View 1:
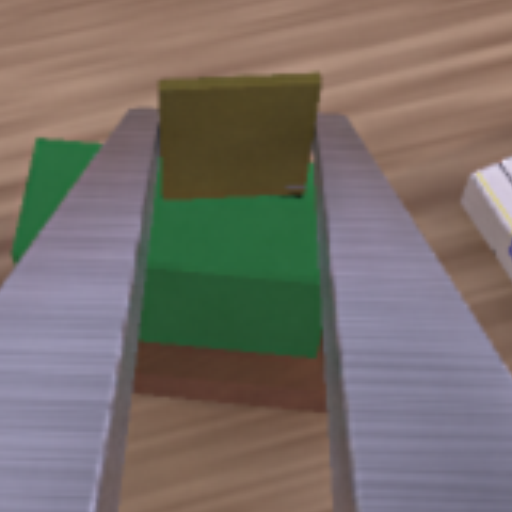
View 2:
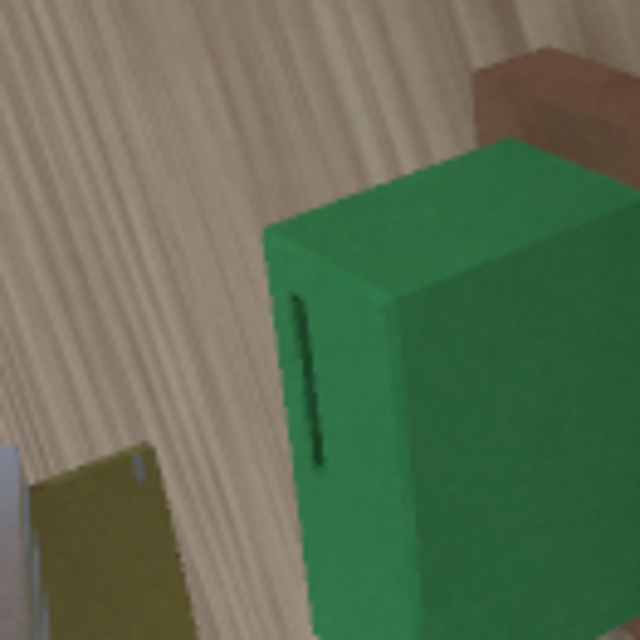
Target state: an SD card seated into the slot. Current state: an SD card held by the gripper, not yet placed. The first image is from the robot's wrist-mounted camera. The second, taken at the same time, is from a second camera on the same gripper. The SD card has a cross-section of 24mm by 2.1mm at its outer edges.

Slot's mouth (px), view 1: [240, 185]
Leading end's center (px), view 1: [233, 192]
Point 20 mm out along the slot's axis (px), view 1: [242, 132]
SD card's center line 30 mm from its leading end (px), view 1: [239, 88]
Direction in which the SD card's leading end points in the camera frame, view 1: [-0.02, 0.56, 0.83]
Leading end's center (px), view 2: [174, 543]
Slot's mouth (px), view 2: [307, 388]
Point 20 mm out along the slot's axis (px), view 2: [167, 447]
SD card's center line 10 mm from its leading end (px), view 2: [92, 577]
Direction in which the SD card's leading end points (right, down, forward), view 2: [0.90, -0.36, 0.23]
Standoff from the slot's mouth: 29 mm
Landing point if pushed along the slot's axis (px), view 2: [394, 445]
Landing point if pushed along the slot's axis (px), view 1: [231, 266]
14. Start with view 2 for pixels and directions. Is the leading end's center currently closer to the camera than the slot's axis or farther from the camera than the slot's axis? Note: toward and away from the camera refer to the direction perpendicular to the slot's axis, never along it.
Closer
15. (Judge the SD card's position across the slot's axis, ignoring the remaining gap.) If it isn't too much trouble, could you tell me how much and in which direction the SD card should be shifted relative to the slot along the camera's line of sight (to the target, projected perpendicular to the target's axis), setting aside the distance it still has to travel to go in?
14 mm away from the camera
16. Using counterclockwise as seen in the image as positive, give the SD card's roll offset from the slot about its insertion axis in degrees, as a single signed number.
10
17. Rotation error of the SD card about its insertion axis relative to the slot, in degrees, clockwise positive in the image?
-10
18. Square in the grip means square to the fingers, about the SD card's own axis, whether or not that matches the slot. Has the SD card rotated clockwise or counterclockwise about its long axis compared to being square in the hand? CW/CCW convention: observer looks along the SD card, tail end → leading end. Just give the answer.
Counterclockwise
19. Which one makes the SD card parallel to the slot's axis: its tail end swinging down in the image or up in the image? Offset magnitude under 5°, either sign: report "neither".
neither
